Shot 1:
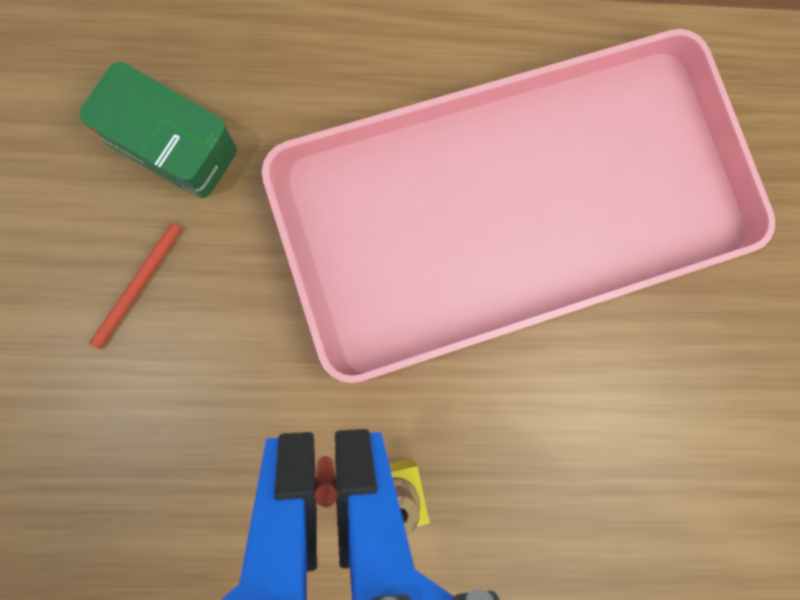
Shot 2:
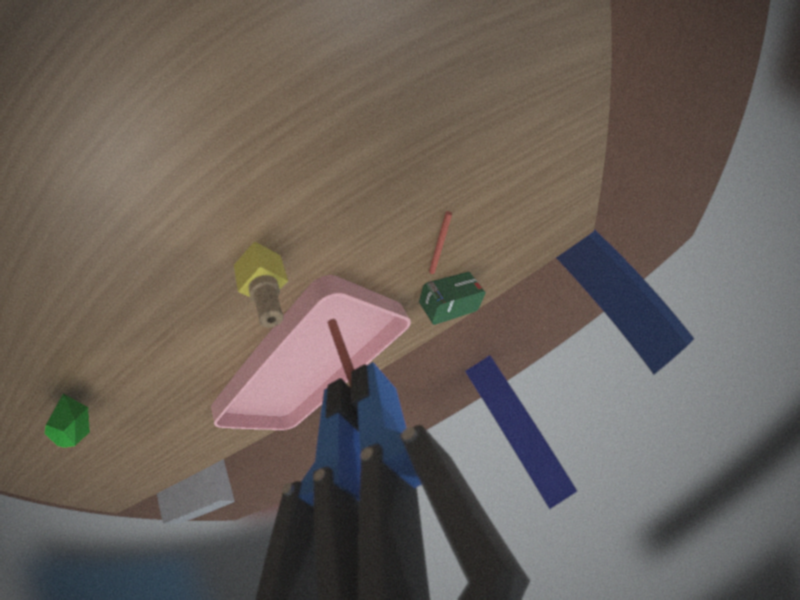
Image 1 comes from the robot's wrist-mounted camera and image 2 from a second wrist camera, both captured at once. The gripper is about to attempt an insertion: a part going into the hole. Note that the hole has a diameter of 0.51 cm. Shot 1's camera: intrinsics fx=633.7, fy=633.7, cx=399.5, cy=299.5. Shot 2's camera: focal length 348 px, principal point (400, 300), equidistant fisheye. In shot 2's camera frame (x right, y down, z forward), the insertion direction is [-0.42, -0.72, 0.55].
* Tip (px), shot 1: (325, 464)
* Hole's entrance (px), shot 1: (400, 516)
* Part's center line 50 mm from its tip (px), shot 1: (326, 492)
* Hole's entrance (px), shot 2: (271, 319)
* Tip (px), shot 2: (331, 321)
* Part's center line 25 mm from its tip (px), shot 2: (347, 364)
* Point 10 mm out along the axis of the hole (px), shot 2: (276, 335)
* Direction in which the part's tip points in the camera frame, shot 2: [-0.38, -0.75, 0.54]
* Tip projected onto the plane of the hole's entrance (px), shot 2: (326, 309)
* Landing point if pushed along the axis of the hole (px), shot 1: (326, 460)
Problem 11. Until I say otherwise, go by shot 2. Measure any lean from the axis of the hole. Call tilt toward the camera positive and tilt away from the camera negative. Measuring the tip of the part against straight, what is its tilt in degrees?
+2°
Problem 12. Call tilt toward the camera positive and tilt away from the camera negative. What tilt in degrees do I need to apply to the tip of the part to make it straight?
-2°
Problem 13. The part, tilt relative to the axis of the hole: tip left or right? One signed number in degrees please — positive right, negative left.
2
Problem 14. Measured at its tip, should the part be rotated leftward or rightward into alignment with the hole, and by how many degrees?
Leftward, 2°
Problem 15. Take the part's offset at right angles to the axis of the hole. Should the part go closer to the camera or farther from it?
Closer
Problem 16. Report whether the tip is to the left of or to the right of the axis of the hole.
Right
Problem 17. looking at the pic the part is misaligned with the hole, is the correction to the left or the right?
to the left
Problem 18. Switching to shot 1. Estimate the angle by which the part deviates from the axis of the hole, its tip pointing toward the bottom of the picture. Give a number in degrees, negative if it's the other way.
1
